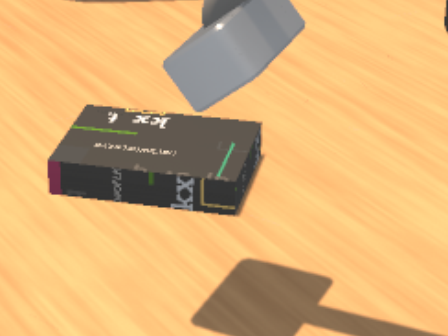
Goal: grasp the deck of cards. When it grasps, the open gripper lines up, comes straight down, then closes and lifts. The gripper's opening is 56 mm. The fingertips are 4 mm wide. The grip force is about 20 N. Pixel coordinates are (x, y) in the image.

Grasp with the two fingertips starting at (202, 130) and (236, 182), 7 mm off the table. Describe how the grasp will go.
A finger hits the deck of cards on the way in.
